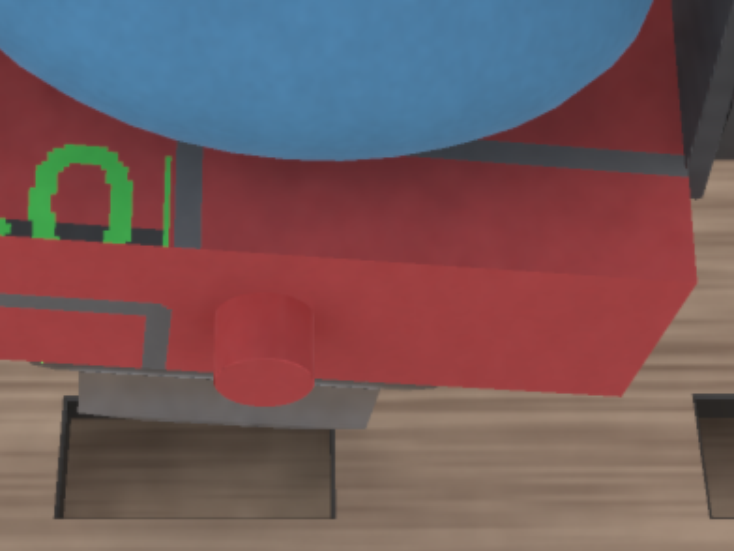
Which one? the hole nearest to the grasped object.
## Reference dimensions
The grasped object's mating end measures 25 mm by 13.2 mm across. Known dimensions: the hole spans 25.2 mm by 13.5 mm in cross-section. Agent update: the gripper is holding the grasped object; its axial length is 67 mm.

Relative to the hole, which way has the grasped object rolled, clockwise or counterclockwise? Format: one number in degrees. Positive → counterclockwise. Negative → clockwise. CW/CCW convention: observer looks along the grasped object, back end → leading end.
+1

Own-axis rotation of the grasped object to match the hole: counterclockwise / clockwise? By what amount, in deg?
clockwise, 1°

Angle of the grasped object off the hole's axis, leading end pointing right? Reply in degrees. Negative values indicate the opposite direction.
-6

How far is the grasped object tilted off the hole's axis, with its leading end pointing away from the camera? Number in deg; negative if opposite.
+10

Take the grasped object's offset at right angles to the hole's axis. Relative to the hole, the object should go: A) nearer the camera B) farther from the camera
A

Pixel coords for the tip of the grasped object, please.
(218, 388)

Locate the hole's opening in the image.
(196, 455)

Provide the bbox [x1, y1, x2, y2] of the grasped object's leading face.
[140, 347, 293, 428]

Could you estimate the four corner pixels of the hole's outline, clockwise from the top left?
(67, 398), (330, 397), (331, 515), (58, 516)

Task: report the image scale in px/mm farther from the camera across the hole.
8.7

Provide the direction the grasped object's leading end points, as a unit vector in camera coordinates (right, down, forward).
[-0.11, 0.31, 0.94]

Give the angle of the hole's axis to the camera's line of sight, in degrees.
36°

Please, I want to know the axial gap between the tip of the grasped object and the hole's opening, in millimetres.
6 mm

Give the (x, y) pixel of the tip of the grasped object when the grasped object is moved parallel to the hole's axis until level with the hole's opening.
(220, 430)
